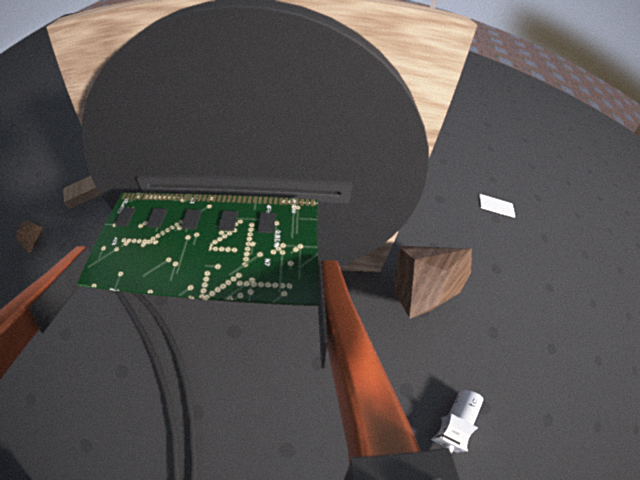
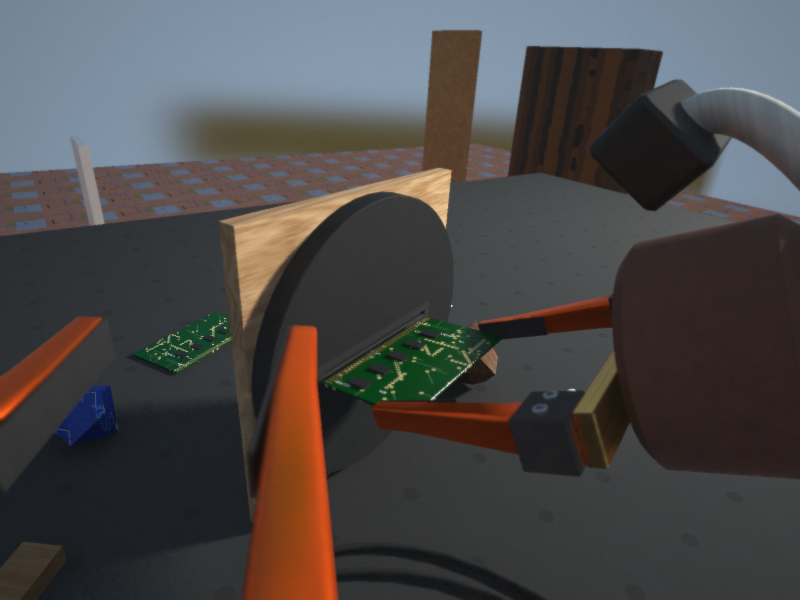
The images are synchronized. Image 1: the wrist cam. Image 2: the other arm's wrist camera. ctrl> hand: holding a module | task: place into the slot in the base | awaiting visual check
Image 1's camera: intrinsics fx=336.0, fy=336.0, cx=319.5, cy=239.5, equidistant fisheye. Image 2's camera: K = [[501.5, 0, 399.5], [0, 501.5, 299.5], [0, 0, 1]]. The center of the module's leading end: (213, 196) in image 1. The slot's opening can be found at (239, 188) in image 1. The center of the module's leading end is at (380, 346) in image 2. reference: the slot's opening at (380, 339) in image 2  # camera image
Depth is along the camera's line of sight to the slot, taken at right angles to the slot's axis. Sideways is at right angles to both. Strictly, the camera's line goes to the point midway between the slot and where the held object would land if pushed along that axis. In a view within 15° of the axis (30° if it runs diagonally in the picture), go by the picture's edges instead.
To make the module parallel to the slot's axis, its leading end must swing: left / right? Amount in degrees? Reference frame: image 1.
1° left
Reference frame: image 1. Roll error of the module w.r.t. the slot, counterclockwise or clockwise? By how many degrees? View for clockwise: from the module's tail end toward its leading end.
0°
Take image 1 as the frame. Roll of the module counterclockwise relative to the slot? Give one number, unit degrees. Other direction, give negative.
0
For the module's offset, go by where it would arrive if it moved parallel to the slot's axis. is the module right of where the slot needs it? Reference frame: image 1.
no
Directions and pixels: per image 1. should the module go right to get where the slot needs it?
yes
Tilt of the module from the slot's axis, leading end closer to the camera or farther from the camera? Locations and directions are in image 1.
farther
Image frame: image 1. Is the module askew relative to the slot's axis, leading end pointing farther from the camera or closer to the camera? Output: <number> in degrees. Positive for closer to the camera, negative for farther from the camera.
-6
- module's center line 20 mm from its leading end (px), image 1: (201, 233)
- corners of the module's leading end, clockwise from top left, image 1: (125, 192), (312, 198), (312, 201), (126, 195)
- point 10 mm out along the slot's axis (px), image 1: (235, 207)
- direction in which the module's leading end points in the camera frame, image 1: [-0.01, -0.75, 0.66]
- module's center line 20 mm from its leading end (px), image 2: (413, 357)
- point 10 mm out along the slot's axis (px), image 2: (395, 346)
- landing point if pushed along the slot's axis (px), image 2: (369, 342)
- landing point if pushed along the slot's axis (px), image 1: (216, 183)
